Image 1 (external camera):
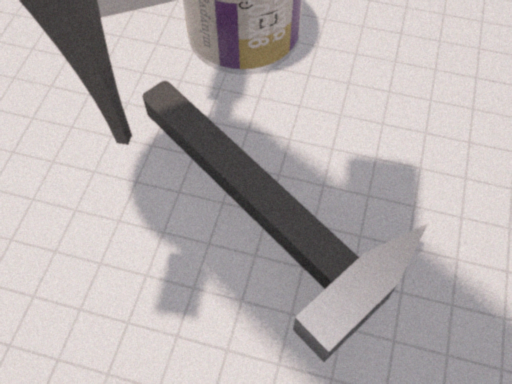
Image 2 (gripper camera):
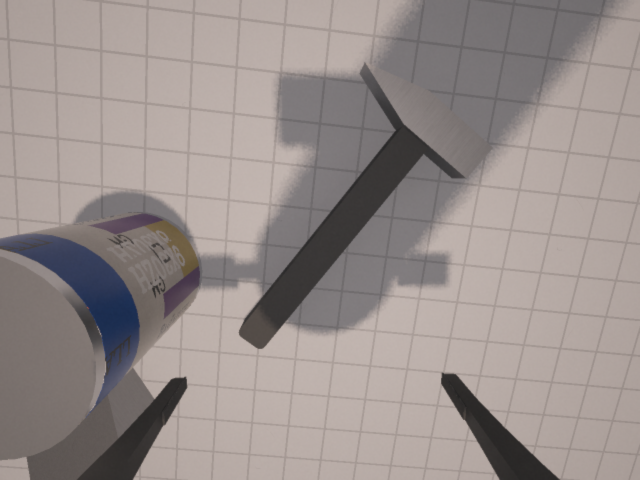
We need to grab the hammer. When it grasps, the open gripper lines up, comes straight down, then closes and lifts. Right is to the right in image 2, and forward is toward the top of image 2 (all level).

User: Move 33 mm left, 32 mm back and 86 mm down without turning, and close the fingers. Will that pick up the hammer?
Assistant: No

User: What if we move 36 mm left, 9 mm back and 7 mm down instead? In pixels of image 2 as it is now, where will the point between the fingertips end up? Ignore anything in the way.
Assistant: (225, 391)

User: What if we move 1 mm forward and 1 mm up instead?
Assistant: (314, 380)

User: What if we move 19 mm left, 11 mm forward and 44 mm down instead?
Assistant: (275, 308)

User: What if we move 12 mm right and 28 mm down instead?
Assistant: (341, 343)

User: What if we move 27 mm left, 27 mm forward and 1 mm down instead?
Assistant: (240, 310)

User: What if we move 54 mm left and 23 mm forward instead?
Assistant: (165, 323)
